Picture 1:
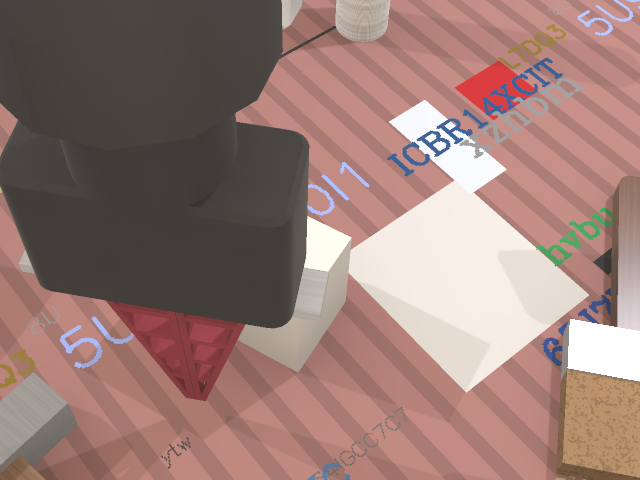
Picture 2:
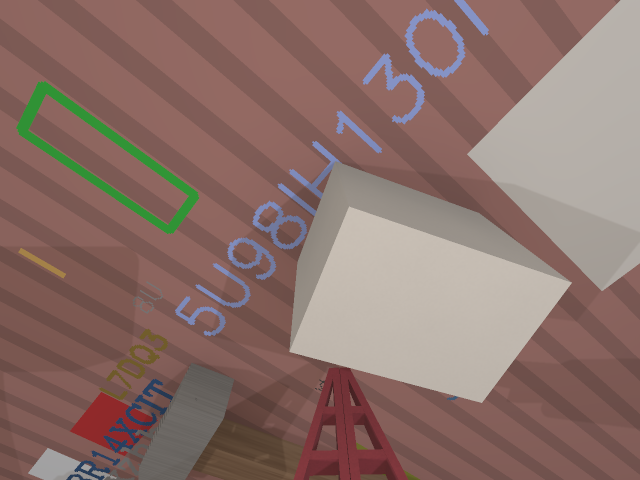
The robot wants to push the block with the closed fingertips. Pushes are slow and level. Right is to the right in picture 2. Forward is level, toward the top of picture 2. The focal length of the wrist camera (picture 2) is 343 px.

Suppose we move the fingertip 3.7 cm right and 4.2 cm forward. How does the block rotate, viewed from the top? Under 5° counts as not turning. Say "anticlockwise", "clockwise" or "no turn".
anticlockwise

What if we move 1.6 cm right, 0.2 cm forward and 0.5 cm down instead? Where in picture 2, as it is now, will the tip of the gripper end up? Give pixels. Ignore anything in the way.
(375, 359)
